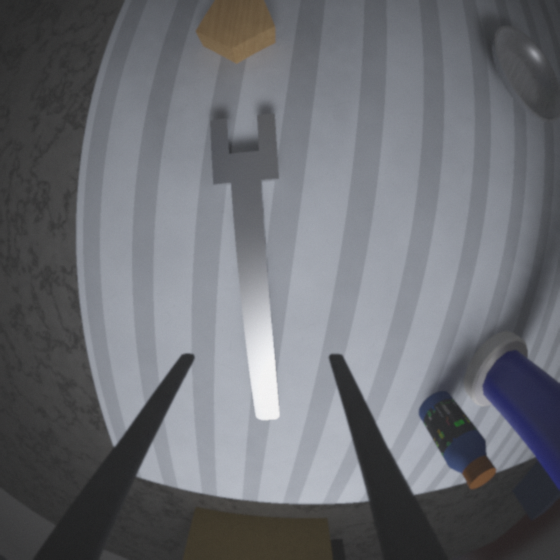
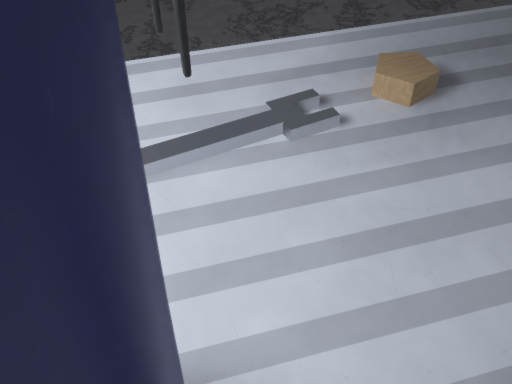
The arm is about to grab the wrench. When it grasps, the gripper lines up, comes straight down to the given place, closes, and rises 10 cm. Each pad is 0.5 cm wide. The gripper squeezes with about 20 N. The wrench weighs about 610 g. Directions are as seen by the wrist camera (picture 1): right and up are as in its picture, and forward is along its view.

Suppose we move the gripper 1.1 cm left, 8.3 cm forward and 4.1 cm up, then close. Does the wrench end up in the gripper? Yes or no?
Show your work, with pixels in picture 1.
Open fingertips: (213, 272) and (295, 271)
Their height above the table: 0.8 cm
Way in: clear.
The fingers overlap it by 0.5 cm from their tips.
Width at the pads: 2.0 cm
Once gripped, the pads press on it head-on.
Weight: about 610 g
Center of mass: (253, 272), 0.0 cm horizontally from the middle of where it's gripped
The pads can hold that.
Answer: Yes
